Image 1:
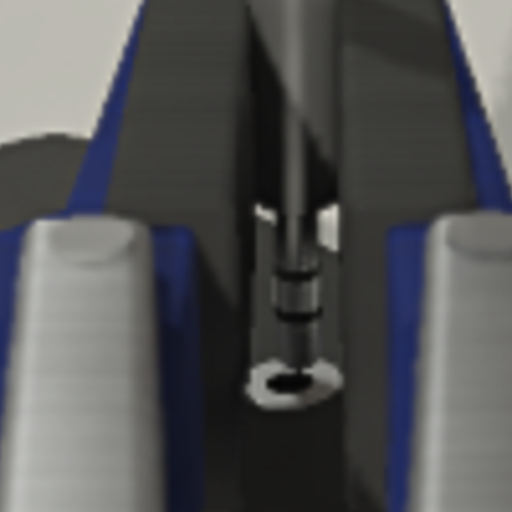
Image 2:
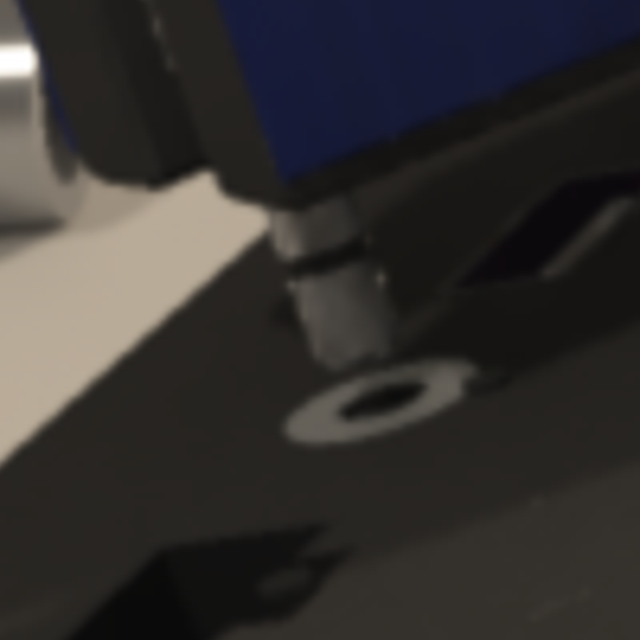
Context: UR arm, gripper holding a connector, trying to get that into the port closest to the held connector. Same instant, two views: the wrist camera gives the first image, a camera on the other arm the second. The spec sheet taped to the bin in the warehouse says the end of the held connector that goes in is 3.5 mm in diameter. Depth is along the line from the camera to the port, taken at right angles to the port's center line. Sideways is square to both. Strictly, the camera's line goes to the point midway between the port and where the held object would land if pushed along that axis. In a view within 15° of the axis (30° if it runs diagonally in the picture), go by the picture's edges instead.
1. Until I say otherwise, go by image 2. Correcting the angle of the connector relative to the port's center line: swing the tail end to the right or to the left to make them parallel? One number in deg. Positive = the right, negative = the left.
+2
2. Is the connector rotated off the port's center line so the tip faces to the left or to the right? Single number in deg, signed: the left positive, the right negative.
-2
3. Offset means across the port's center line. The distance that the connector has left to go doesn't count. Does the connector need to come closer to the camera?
Yes.
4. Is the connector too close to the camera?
No.
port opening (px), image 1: [290, 383]
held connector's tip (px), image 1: [298, 362]
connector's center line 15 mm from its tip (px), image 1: [296, 183]
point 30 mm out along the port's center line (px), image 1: [253, 17]
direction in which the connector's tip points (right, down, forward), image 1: [0.01, 0.96, 0.28]
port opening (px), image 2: [382, 402]
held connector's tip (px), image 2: [363, 357]
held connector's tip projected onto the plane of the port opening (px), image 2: [376, 397]
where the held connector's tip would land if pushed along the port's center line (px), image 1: [301, 383]
